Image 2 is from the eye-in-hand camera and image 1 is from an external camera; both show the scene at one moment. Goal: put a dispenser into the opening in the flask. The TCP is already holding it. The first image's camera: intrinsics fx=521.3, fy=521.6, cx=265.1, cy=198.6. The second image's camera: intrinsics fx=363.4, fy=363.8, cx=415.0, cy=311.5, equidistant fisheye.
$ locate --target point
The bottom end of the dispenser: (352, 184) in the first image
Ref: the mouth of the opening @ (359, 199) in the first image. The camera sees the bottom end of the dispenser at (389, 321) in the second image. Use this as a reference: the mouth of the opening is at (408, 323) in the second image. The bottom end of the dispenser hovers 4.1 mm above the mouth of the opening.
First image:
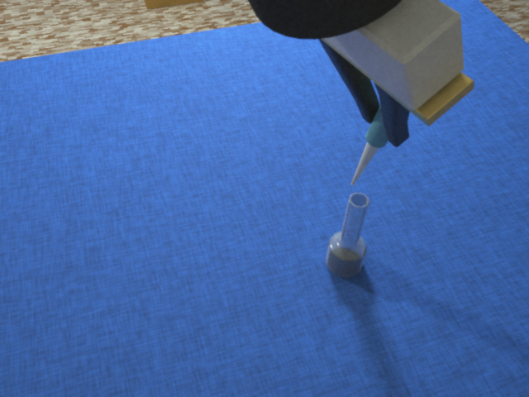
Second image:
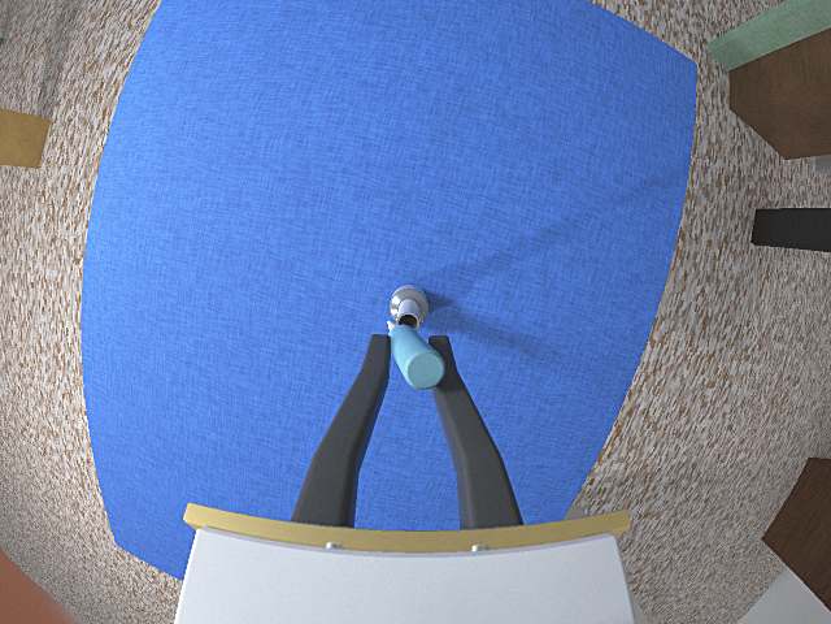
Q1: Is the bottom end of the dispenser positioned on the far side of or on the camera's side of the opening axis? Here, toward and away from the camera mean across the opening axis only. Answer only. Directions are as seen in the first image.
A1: far side

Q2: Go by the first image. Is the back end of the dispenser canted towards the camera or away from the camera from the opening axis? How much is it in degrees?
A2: 4.6 degrees towards

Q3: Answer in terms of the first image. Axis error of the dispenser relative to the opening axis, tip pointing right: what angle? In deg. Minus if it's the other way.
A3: -9.7

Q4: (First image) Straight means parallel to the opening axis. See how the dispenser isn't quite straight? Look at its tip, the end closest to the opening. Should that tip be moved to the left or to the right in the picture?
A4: Right

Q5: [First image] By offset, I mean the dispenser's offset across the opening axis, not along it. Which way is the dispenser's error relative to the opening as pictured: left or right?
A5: Left

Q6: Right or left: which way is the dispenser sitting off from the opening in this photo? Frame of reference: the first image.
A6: left
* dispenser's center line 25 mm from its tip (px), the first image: (364, 161)
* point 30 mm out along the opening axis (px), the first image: (367, 168)
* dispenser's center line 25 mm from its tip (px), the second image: (395, 330)
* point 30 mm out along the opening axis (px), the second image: (407, 337)
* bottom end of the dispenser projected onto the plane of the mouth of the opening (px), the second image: (389, 320)
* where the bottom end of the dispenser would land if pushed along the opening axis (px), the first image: (351, 188)
